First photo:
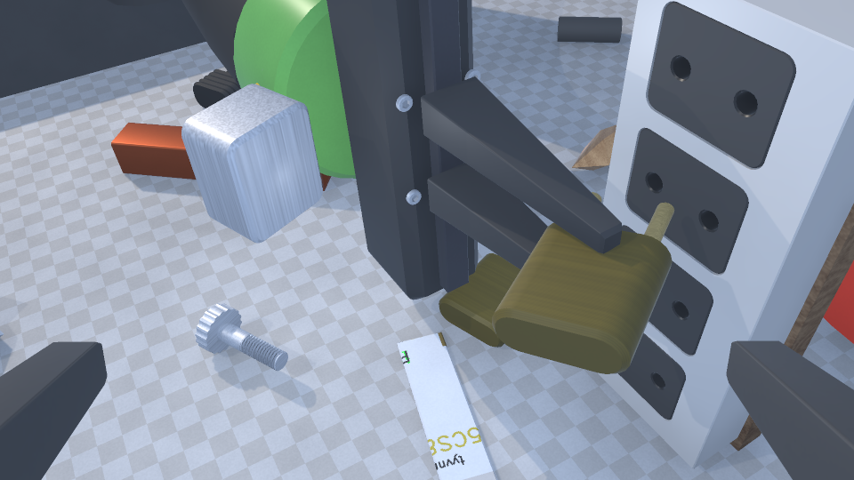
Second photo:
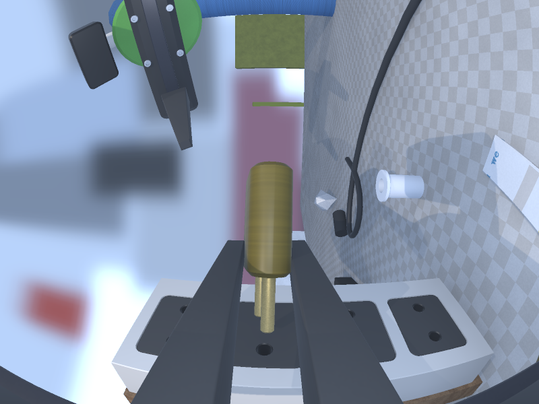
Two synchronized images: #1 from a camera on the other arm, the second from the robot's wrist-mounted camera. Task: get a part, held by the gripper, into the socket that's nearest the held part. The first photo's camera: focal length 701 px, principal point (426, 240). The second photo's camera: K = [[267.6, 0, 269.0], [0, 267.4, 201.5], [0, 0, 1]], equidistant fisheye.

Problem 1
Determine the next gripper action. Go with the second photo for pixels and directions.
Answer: Swing the part's tail end 29° nearer to the camera, pivoting on its leading end. Turn it 10° clockwise, as seen from its tail end. Shift the part 0.8 mm to the right and 6.7 mm further from the camera. Then slide it straight in.

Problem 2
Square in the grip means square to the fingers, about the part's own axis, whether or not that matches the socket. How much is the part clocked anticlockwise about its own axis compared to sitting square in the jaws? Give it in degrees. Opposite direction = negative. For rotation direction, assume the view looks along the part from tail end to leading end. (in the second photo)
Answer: 8

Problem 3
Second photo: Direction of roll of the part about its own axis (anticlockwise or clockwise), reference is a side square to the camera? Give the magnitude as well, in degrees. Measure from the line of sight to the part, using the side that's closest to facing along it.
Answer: Anticlockwise, 8°
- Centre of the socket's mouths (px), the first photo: (680, 201)
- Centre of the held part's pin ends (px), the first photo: (629, 202)
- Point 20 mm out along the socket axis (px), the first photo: (624, 230)
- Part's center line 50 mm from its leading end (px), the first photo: (560, 336)
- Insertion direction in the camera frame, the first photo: [0.85, -0.39, 0.36]
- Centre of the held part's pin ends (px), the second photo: (263, 322)
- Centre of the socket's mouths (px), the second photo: (265, 331)
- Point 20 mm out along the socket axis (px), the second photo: (265, 293)
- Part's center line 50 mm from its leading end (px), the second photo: (267, 181)
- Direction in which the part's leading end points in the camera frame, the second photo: [-0.03, 0.99, -0.16]
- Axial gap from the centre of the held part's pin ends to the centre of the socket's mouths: 11.7 mm
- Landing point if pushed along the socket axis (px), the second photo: (263, 343)
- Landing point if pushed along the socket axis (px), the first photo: (661, 186)
